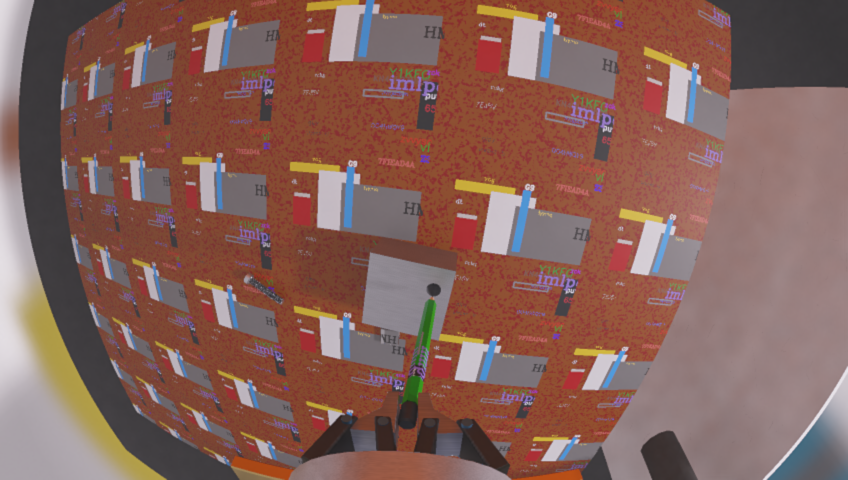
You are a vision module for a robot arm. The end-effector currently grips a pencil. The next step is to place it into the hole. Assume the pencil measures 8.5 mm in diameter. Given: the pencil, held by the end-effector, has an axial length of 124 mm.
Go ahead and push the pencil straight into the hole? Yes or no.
Yes. It's lined up and straight, so push it straight in.
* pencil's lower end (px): (432, 296)
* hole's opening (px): (433, 289)
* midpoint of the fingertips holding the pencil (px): (408, 404)
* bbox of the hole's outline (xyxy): [426, 283, 441, 296]
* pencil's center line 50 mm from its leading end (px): (424, 334)
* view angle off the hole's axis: 27.6°
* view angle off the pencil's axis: 28.8°
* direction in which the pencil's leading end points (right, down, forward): [0.10, -0.32, 0.94]
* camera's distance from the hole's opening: 25.7 cm
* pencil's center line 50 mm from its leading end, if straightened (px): (424, 334)
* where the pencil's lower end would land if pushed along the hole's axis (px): (433, 291)
